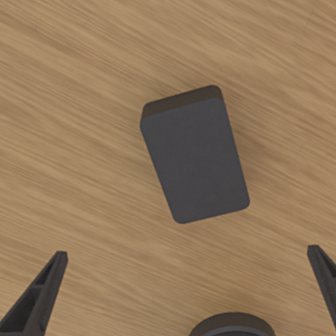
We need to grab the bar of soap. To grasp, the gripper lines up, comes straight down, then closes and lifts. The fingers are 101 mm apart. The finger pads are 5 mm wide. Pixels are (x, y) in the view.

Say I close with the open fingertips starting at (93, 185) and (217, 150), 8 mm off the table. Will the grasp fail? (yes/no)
yes
